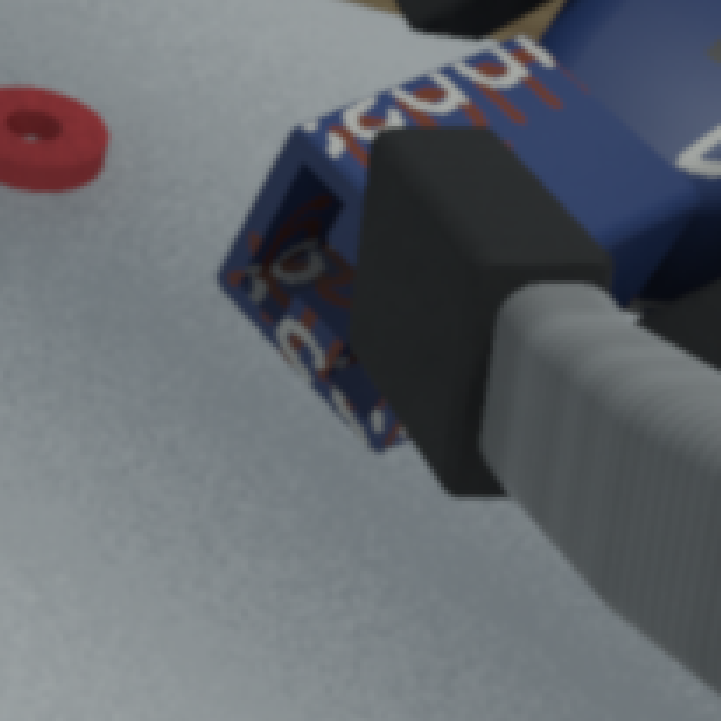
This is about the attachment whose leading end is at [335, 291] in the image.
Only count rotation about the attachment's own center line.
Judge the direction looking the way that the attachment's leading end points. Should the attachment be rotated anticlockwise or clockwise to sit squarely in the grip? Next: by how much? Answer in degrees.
19 degrees anticlockwise
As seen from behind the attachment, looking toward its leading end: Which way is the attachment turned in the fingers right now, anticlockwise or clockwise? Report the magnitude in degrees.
19 degrees clockwise
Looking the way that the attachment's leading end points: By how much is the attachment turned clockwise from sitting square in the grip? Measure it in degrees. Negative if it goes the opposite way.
19
